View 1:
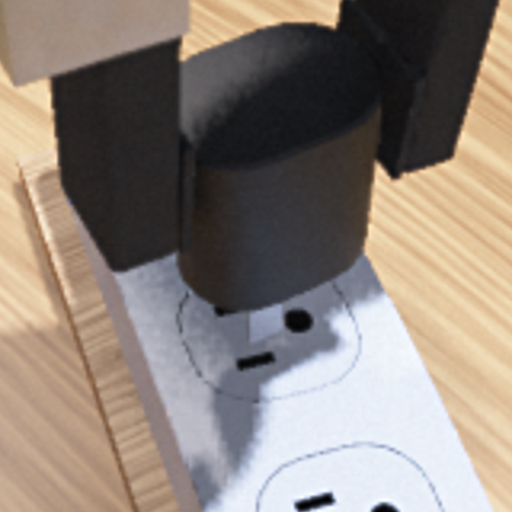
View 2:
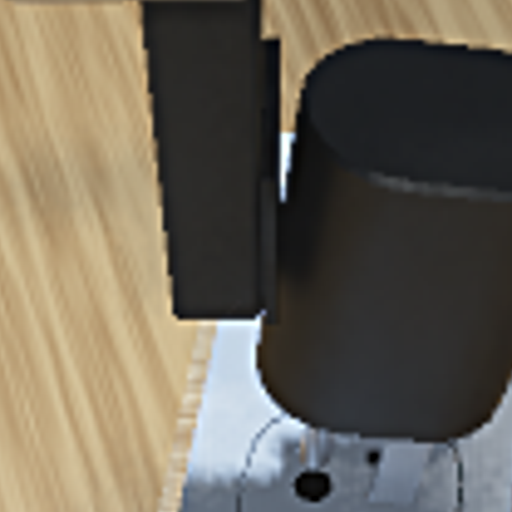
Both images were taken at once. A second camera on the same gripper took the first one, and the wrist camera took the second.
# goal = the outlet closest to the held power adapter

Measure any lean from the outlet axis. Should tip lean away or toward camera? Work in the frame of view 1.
toward
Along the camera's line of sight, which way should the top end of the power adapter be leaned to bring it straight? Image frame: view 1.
Away from the camera
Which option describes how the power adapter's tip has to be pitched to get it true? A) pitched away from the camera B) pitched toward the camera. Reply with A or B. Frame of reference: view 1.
B
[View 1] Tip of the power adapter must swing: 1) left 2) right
1
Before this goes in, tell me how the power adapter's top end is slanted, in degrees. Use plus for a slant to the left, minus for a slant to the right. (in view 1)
+4°
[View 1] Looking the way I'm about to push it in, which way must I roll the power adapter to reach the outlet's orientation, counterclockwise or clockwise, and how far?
Clockwise, 8°.
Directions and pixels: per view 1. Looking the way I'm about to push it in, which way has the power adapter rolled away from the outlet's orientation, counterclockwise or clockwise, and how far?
Counterclockwise, 8°.
